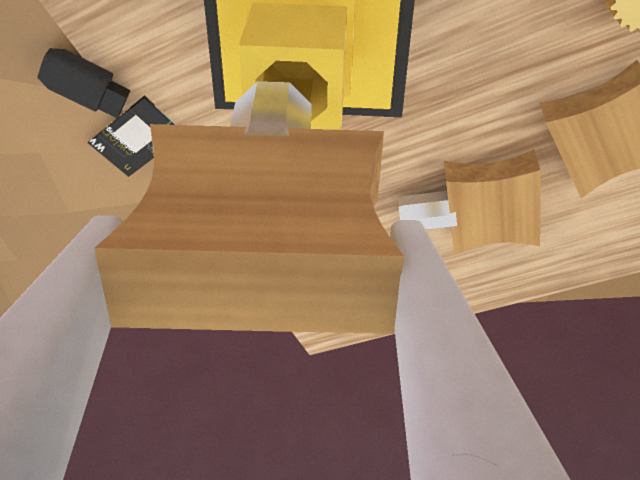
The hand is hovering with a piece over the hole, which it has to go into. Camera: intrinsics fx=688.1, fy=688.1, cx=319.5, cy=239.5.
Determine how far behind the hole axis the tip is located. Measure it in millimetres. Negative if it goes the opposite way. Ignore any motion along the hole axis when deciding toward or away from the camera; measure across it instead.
-3

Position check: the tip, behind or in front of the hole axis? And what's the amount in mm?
in front, 3 mm

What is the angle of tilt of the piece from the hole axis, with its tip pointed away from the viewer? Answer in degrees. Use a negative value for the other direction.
7

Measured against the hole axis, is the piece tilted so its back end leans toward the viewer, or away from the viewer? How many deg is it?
toward, 7 degrees

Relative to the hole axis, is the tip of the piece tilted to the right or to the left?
left

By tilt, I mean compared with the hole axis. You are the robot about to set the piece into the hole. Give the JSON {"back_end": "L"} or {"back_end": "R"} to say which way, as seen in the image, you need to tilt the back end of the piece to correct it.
{"back_end": "L"}

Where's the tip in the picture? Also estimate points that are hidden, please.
(274, 113)

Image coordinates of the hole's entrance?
(291, 93)

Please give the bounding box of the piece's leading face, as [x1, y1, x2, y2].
[241, 81, 307, 142]

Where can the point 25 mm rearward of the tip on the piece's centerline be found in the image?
(267, 163)

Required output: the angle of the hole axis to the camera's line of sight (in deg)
31 degrees

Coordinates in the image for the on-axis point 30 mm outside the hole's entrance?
(279, 159)

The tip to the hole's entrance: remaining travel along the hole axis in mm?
16 mm

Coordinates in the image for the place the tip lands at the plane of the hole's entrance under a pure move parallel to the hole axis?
(281, 80)
